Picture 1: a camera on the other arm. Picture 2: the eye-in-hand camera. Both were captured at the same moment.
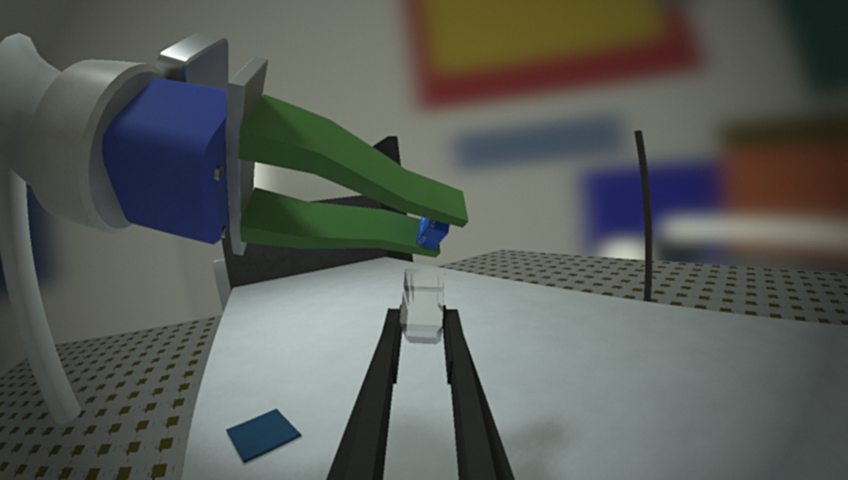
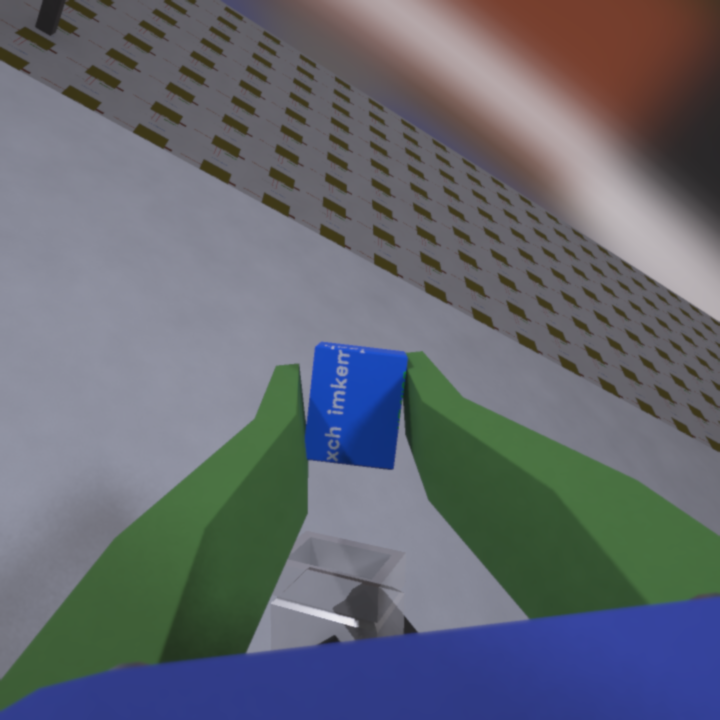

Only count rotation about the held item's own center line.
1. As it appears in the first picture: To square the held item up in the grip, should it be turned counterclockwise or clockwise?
clockwise

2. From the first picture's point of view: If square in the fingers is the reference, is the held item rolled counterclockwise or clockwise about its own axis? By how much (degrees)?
5° counterclockwise
